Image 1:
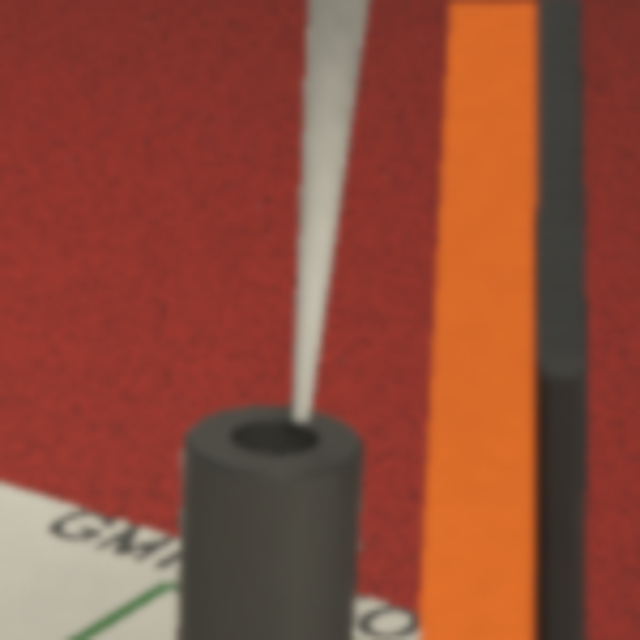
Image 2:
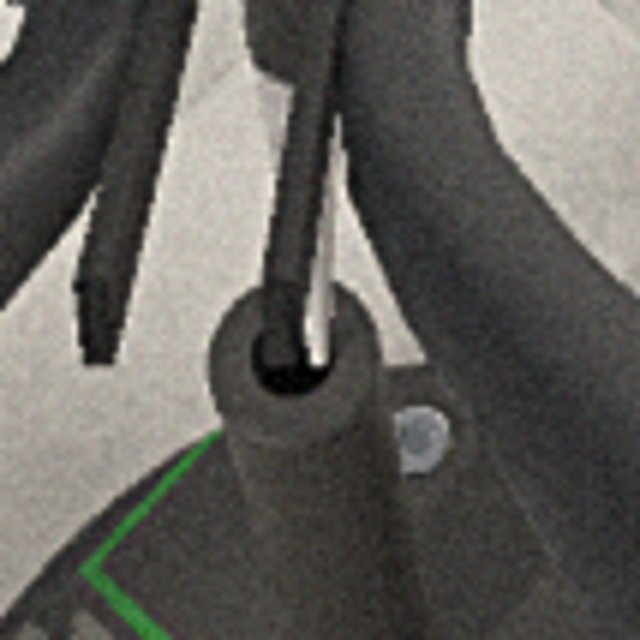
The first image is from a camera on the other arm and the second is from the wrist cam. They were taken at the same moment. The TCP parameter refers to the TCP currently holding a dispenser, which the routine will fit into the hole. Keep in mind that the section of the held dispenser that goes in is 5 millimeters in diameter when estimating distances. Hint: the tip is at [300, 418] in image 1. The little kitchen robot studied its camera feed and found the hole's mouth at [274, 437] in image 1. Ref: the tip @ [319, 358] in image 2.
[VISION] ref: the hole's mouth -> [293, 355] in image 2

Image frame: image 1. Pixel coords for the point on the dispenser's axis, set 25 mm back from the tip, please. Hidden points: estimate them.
[336, 21]
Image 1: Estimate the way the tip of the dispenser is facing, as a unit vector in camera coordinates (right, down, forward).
[-0.11, 0.95, 0.28]
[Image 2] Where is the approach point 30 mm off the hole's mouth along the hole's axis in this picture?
[241, 150]
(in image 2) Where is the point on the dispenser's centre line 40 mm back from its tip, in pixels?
[299, 69]
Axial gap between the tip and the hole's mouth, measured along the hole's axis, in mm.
0.9 mm
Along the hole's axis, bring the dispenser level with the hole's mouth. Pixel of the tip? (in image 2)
[321, 363]
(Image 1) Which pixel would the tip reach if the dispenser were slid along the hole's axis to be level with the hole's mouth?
[299, 431]
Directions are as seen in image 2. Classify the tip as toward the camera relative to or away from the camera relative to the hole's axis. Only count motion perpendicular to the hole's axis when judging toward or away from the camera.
Toward
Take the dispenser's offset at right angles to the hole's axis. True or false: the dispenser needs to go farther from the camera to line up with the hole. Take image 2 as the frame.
True
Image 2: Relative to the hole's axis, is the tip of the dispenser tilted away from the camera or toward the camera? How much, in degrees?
Away, 1°
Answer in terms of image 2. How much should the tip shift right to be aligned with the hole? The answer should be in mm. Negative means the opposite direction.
-1.5
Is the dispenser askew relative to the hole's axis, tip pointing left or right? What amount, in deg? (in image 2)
Left, 3°
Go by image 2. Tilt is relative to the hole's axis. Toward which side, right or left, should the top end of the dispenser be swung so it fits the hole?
left
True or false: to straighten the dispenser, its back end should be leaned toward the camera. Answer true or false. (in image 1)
true
